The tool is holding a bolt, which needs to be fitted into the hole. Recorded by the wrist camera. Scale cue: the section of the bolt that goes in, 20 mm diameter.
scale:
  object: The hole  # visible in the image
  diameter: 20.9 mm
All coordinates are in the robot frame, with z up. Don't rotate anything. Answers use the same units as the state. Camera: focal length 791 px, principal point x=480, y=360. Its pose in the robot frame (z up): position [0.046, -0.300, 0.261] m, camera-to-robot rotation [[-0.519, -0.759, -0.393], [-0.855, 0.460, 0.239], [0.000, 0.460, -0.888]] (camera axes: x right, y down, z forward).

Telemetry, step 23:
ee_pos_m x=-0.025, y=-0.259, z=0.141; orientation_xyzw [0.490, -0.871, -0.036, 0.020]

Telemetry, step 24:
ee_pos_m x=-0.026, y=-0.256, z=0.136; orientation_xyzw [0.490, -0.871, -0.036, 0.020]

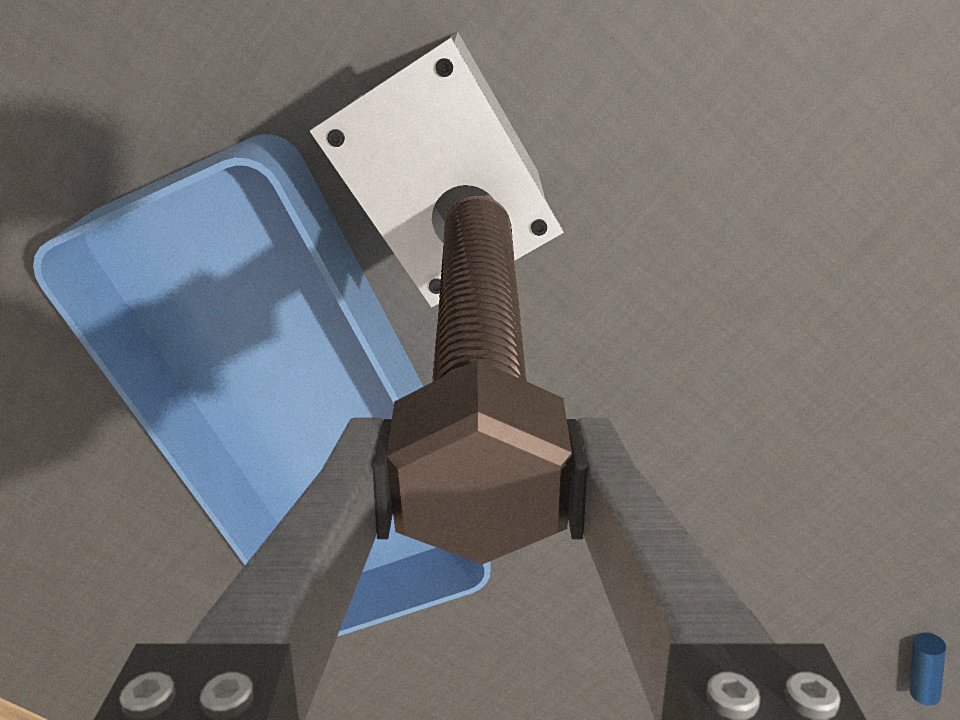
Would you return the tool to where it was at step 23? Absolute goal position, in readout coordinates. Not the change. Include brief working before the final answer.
Now at x=-0.026, y=-0.256, z=0.136
Move by x=0.001, y=-0.003, z=0.005
x: -0.026 + 0.001 = -0.025
y: -0.256 - 0.003 = -0.259
z: 0.136 + 0.005 = 0.141
Final answer: x=-0.025, y=-0.259, z=0.141
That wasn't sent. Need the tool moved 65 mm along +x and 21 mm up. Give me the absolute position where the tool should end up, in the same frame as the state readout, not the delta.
x=0.039, y=-0.256, z=0.157
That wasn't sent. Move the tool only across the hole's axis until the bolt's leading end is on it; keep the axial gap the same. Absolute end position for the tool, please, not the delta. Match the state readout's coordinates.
x=-0.025, y=-0.253, z=0.136
